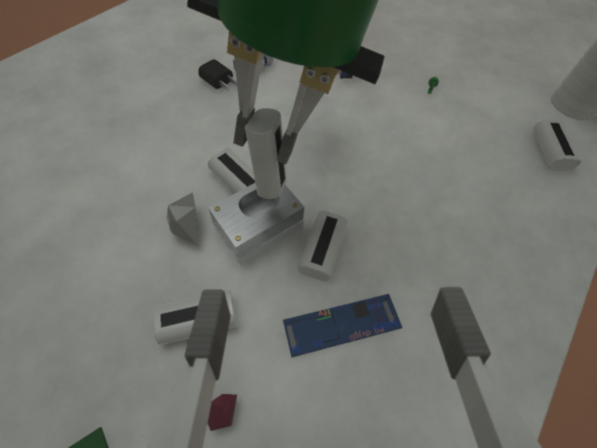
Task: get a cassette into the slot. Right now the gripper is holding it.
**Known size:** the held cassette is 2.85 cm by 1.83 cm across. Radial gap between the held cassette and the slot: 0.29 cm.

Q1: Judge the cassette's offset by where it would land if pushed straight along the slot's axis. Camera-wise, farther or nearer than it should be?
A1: Nearer

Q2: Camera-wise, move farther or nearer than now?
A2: Farther

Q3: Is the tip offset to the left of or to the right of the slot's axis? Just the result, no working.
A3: Right

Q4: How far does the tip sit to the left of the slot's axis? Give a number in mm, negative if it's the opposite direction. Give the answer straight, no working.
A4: -11.3

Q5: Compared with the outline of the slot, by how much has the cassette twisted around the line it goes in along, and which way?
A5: Anticlockwise, 37°.

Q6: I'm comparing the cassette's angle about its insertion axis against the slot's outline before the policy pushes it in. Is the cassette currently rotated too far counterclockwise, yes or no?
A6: Yes.

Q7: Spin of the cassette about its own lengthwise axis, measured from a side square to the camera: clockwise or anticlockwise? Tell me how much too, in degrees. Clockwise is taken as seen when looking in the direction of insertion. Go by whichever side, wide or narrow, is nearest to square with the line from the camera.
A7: 25° clockwise

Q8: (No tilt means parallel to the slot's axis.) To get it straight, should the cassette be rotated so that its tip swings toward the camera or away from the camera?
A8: Away from the camera

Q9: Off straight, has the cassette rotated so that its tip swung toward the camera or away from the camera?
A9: Toward the camera

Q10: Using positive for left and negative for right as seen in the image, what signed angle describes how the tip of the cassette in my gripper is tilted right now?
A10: -4°
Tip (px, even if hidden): (272, 186)
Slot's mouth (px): (259, 201)
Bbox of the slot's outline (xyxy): [238, 186, 279, 217]
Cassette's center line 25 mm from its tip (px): (268, 160)
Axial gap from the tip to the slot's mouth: 28.2 mm
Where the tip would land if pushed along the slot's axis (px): (273, 206)
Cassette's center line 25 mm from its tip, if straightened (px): (271, 164)
